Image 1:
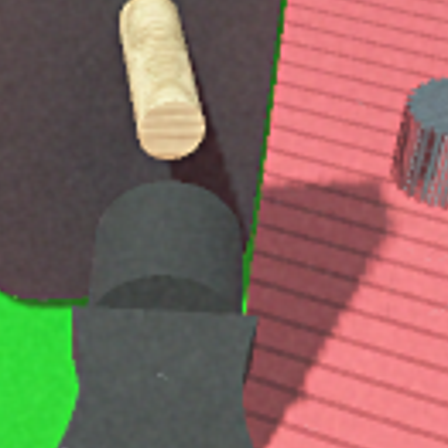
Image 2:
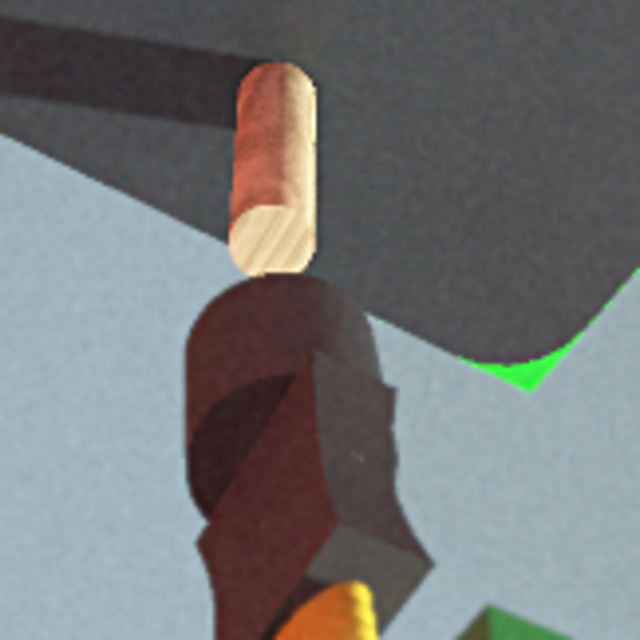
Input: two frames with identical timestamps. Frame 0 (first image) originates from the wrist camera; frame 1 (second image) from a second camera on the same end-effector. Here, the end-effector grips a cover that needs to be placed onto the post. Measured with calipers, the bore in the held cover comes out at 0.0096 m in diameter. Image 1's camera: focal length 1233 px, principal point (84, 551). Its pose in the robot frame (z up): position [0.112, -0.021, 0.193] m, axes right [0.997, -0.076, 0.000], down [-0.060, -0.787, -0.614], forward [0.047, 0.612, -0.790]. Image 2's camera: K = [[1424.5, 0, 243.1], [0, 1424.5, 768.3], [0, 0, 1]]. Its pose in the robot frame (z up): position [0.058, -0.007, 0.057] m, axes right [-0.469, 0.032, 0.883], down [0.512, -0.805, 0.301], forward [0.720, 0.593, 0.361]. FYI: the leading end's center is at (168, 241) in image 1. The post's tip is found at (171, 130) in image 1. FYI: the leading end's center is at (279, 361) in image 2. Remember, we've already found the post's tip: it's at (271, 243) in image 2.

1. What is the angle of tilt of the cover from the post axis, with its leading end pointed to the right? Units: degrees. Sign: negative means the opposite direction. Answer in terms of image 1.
9

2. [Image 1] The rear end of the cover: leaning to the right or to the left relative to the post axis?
Left

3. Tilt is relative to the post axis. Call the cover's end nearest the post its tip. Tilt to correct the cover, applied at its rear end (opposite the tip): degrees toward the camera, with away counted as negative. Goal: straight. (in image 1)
-2°

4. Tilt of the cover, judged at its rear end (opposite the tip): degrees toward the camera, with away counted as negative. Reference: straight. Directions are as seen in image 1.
2°
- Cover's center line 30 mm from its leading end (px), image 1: (158, 416)
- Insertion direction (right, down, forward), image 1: [-0.08, -0.79, 0.61]
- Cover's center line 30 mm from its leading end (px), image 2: (302, 562)
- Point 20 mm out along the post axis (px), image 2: (267, 366)
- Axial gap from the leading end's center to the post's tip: 23.1 mm
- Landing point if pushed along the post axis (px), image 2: (283, 218)
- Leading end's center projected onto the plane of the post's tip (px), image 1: (148, 133)
